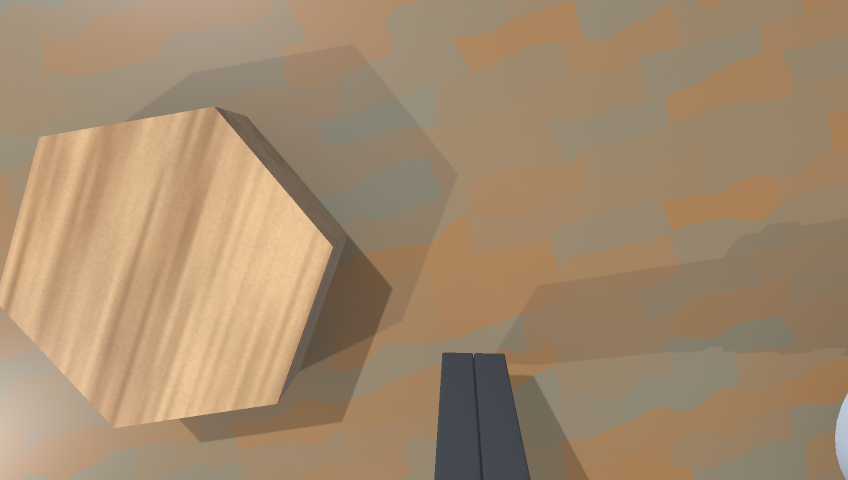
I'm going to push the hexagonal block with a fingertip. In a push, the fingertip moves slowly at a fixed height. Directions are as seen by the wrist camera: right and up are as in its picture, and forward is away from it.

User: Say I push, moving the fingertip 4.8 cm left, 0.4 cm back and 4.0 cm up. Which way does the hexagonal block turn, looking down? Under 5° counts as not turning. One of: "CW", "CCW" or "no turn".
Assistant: CCW
